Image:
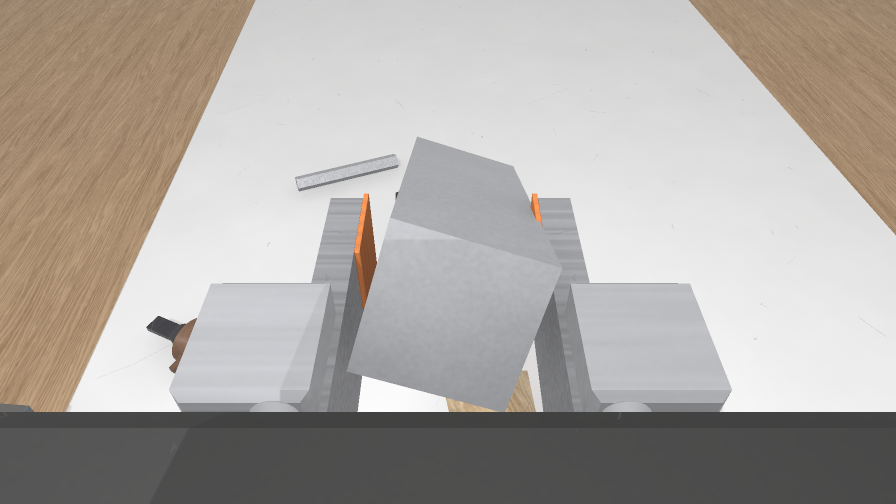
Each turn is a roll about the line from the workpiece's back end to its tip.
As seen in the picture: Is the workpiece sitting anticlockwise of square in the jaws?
no
